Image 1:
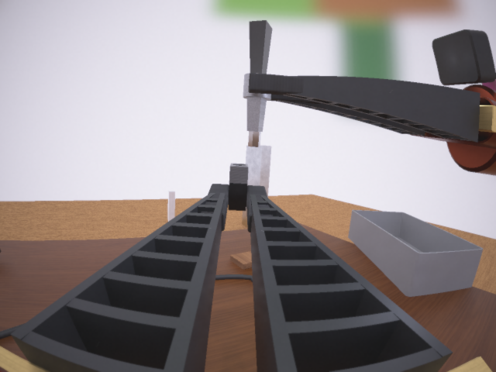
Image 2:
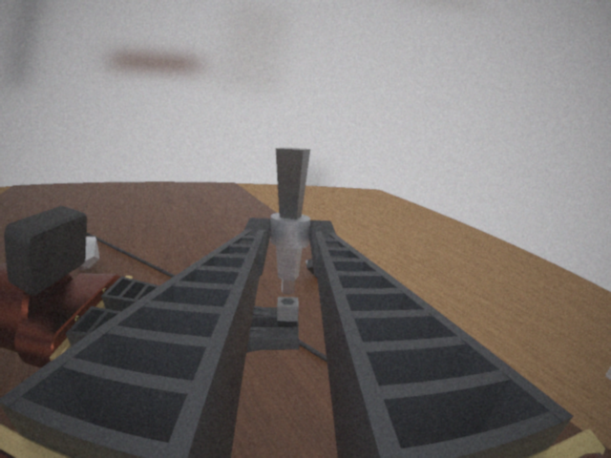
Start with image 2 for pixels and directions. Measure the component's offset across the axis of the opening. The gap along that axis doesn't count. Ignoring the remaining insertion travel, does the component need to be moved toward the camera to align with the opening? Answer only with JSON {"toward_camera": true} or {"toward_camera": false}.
{"toward_camera": false}

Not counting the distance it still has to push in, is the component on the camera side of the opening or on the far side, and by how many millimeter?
On the camera side, 7.3 mm.

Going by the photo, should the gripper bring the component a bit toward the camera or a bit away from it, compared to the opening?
A bit away from the camera, 7.3 mm.

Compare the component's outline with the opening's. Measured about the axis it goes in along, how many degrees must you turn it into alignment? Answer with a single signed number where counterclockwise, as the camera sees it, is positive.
+21 degrees

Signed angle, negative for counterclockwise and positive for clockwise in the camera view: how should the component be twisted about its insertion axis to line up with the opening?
-21°
